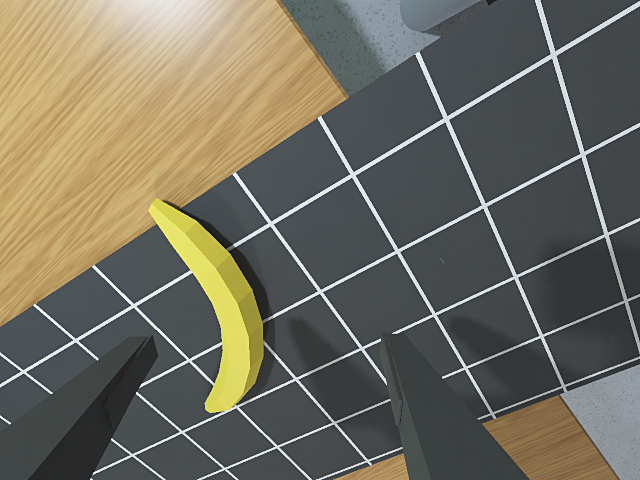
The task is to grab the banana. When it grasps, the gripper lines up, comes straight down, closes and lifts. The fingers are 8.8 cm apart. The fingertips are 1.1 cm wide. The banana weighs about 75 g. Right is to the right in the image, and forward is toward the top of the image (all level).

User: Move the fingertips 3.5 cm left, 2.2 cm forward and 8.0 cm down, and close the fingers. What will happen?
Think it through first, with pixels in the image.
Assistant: Open fingertips: [149, 220] and [300, 218]
Their height above the table: 1.6 cm
Way in: clear.
The fingers overlap it by 0.3 cm from their tips.
They meet a corner or a slope.
That's too steep for friction to hold.
Answer: It slips out as the fingers close.

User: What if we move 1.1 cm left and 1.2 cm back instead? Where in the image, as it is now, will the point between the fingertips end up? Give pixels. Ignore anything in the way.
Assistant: [243, 366]

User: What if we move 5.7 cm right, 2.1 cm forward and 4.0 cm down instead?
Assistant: [397, 251]
